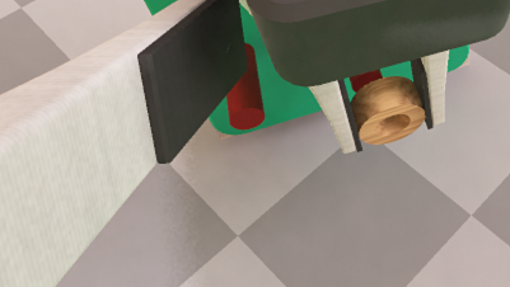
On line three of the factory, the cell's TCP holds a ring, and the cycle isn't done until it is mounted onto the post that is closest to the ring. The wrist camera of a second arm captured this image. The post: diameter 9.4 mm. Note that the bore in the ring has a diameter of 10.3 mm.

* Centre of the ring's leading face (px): [383, 96]
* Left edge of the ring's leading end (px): [350, 107]
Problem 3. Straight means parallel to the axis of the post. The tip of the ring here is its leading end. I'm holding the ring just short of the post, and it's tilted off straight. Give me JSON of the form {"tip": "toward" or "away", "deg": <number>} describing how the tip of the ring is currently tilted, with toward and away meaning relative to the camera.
{"tip": "toward", "deg": 6}
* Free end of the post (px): [367, 83]
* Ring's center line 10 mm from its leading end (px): [392, 124]
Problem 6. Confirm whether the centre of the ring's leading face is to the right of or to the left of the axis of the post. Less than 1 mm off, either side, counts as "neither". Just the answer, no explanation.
Right
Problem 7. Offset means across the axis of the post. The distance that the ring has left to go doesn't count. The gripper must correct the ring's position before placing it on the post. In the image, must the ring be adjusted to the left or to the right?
To the left
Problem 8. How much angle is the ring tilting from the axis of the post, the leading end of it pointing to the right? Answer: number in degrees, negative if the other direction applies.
-1
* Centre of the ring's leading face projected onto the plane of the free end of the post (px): [378, 81]
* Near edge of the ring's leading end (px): [377, 78]
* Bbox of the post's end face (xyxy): [351, 72, 383, 94]
